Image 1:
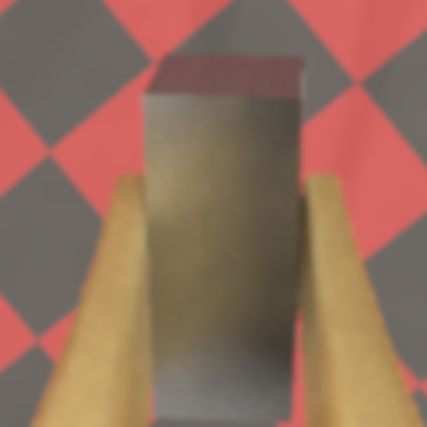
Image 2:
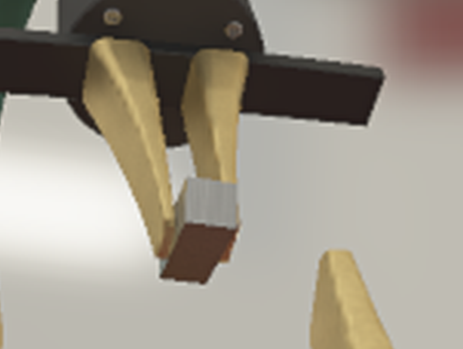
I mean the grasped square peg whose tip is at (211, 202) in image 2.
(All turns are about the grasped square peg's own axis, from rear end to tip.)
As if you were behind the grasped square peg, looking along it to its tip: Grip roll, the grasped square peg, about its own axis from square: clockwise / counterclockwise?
Counterclockwise
